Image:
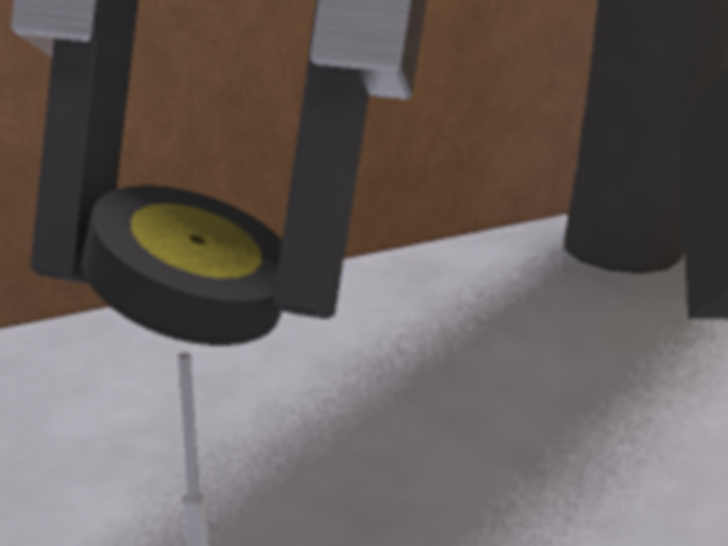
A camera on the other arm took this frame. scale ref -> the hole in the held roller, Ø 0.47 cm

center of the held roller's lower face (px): [183, 286]
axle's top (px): [184, 355]
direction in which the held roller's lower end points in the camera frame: [-0.32, 0.71, 0.63]
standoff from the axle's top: 20.2 mm
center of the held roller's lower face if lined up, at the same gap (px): [179, 290]
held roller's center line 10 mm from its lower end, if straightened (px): [181, 252]
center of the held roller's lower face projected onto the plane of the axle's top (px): [188, 350]

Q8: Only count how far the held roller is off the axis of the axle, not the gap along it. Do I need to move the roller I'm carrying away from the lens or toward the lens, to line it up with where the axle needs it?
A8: I need to move it toward the lens.

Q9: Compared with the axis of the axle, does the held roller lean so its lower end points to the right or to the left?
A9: left

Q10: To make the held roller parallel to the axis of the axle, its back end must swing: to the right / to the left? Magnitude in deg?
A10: left, 17°

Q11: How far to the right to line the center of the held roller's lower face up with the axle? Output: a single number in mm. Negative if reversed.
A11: -1.2

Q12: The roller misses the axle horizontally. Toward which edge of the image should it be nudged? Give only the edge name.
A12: left

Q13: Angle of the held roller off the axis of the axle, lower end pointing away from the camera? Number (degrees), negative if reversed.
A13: 6

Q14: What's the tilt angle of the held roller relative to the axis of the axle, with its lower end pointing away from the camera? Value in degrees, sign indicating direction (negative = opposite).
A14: 6
